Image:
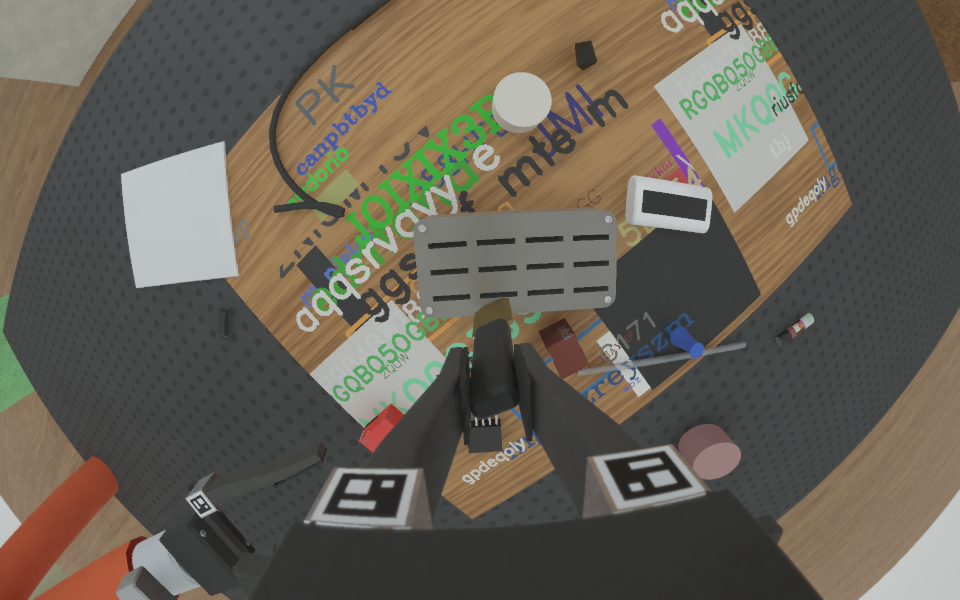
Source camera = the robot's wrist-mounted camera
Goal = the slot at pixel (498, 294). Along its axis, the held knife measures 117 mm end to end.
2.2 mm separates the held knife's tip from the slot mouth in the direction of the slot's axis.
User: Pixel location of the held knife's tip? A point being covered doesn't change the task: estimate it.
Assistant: [492, 302]
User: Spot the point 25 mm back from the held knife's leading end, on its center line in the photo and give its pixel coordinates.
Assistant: [492, 316]
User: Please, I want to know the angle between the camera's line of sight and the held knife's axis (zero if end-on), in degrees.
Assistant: 17
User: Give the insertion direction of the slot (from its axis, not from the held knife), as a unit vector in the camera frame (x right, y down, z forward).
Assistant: [-0.01, -0.27, 0.96]
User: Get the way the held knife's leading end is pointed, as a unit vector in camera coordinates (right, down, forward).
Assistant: [0.02, -0.28, 0.96]
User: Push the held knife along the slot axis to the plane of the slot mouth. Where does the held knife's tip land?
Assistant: [492, 301]
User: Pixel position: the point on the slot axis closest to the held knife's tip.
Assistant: [499, 295]
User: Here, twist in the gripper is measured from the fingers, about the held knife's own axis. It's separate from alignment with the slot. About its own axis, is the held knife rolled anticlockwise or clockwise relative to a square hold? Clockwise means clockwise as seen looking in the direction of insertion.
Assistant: Anticlockwise
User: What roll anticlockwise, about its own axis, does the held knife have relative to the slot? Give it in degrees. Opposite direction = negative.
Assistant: 23
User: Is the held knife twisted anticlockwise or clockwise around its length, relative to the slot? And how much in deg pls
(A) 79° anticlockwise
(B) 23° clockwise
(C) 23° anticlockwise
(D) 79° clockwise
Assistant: C
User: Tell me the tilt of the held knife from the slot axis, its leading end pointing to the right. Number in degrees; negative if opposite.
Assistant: 2
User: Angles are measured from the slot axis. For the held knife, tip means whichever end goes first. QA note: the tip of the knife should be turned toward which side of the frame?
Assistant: Left
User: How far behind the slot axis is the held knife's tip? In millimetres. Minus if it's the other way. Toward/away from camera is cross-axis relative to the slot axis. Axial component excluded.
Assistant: 3.5
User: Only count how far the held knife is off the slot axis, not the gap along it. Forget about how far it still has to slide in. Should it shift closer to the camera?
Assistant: Yes
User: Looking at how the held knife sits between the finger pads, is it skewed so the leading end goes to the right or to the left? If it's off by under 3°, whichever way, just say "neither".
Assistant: neither
